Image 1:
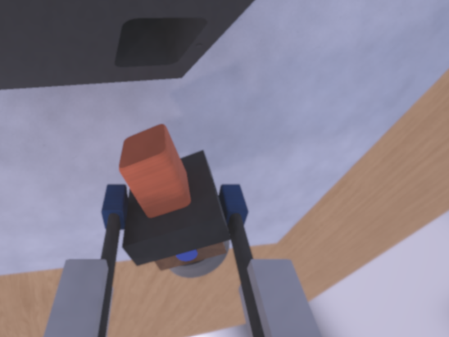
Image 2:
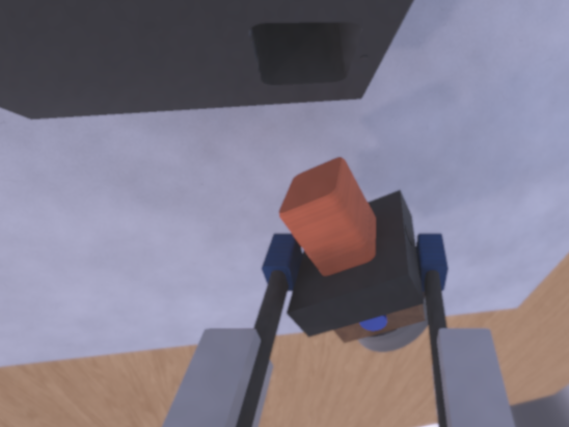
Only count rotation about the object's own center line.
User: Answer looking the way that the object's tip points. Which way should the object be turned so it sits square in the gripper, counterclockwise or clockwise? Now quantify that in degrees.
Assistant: 1° counterclockwise
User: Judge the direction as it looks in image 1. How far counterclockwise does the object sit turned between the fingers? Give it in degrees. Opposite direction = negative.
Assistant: +1
